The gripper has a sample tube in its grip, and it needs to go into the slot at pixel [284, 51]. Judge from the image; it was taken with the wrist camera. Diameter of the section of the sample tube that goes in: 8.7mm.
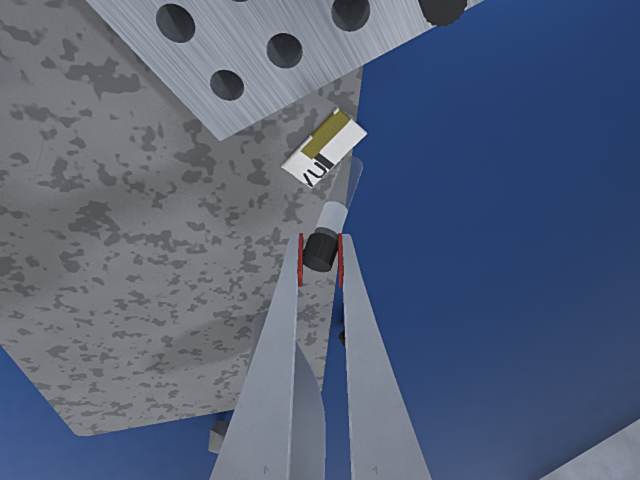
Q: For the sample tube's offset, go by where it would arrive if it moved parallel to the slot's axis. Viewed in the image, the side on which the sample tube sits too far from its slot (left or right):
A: Right
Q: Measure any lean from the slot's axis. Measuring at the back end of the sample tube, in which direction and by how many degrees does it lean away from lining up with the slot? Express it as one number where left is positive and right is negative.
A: +18°
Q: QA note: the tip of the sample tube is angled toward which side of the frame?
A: Right
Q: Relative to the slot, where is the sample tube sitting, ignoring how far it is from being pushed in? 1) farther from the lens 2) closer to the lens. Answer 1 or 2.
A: 1
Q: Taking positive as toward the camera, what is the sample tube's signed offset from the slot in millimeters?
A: -38.9 mm
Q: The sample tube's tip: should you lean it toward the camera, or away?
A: away
